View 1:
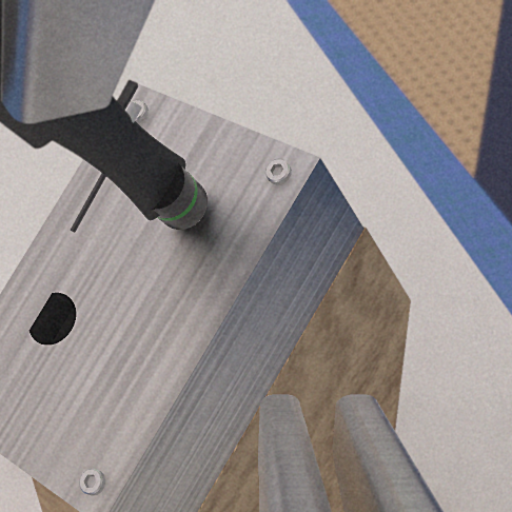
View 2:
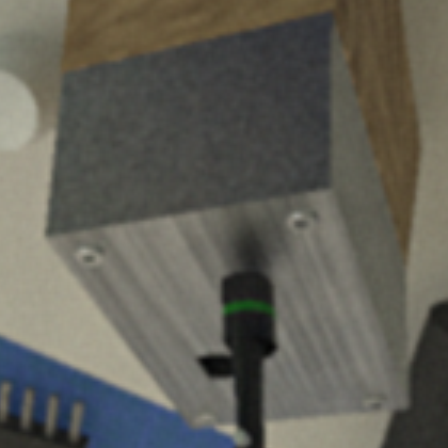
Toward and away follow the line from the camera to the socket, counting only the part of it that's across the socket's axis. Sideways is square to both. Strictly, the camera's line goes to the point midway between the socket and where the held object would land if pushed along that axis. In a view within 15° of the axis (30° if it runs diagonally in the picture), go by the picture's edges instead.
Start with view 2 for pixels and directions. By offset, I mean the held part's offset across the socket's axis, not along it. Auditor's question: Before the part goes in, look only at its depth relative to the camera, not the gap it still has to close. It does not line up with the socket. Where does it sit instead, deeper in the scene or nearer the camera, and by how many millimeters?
Nearer the camera, 32.6 mm
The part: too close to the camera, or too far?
Too close
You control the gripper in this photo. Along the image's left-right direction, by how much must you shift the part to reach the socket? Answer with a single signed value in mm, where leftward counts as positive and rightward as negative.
+4.0 mm
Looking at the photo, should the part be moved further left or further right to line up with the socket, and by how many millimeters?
Further left, 4.0 mm
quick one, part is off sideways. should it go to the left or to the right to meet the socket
to the left
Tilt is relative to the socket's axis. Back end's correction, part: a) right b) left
b
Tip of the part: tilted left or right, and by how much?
Left by 4.0°
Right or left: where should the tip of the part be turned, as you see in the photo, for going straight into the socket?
right
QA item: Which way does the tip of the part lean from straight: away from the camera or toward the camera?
The tip leans 1.9° toward the camera.
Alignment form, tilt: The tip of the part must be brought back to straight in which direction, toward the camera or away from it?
The tip must be brought back 1.9° away from the camera.
